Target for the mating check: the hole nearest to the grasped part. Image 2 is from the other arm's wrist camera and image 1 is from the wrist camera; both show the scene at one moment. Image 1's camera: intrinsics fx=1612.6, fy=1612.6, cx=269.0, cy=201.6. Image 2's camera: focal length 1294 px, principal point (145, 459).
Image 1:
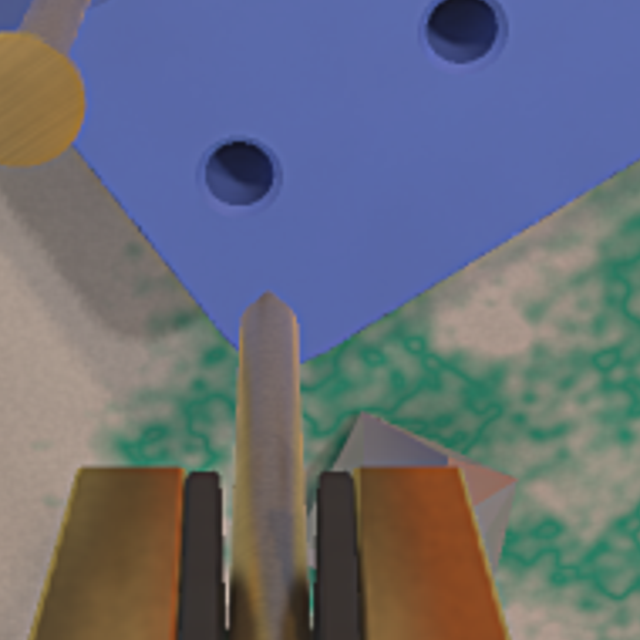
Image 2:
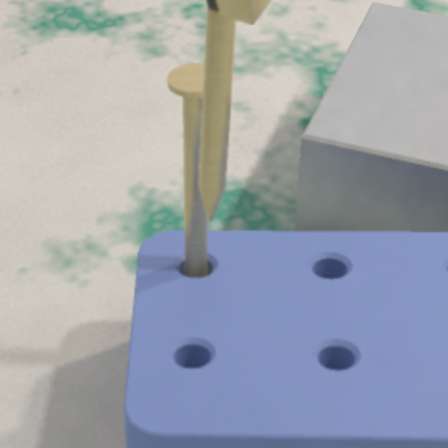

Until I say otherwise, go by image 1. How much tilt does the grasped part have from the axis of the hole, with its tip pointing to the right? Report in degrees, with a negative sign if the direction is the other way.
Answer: 0.0
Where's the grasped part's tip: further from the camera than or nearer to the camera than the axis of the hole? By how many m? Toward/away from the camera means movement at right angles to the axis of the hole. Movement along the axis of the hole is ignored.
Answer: nearer, 0.0012 m
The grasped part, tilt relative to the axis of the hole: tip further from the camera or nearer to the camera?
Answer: further
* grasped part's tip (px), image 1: (268, 294)
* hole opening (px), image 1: (239, 177)
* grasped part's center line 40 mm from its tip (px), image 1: (269, 606)
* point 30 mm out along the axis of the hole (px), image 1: (231, 337)
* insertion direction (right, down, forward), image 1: [0.00, -0.38, 0.93]
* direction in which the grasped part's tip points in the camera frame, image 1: [0.00, -0.31, 0.95]
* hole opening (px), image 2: (192, 352)
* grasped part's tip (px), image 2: (210, 220)
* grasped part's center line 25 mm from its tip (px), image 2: (219, 54)
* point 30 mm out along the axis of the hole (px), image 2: (191, 191)
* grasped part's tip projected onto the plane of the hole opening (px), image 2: (209, 355)
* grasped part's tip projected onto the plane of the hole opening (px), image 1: (268, 164)
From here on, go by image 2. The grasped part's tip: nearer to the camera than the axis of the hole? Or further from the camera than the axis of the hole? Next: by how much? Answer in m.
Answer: nearer, 0.0006 m
